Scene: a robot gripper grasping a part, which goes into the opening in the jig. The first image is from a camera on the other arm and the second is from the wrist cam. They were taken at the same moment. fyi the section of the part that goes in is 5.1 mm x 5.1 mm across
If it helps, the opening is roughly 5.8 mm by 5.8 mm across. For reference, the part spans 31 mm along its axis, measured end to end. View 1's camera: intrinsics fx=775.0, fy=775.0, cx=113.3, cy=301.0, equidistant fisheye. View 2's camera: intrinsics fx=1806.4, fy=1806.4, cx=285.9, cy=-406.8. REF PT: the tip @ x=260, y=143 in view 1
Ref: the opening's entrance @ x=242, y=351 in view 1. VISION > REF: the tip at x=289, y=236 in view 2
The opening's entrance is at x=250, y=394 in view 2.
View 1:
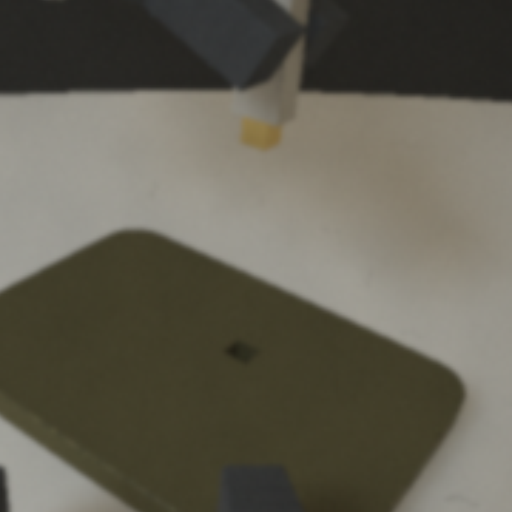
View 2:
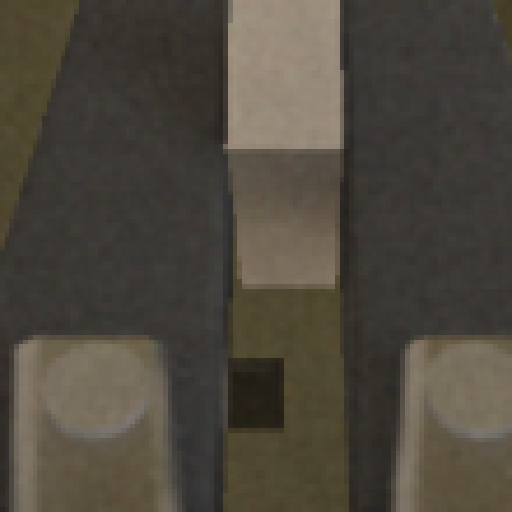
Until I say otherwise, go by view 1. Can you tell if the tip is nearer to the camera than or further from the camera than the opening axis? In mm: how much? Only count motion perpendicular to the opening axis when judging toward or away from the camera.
Nearer, 3 mm
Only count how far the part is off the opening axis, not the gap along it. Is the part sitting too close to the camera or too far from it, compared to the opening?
Too close
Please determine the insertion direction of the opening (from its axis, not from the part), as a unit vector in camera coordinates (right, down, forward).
[-0.02, 0.83, 0.56]
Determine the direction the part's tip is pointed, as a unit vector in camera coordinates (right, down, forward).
[-0.02, 0.83, 0.55]
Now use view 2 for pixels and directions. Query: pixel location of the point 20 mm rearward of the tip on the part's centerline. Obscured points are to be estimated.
x=286, y=135
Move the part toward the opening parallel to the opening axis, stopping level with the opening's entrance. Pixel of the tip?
x=290, y=394
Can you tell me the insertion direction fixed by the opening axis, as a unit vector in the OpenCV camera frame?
[0.00, 0.58, 0.81]
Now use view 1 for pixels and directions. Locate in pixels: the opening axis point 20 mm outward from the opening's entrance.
x=254, y=269
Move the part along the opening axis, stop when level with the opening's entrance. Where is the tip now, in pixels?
x=232, y=359
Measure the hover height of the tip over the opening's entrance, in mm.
47 mm
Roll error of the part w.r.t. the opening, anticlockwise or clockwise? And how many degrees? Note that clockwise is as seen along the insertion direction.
0.0°
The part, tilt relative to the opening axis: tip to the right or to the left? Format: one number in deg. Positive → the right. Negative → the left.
0.0
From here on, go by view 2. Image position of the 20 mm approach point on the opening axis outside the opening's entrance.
x=245, y=337
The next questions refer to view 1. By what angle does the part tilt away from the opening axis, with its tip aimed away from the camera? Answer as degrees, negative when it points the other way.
-0.4
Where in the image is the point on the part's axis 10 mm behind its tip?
x=266, y=88
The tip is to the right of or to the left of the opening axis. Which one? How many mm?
Left, 2 mm
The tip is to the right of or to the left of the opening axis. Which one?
Left
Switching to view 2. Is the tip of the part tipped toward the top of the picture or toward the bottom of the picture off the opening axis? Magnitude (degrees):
Up, 0.2°
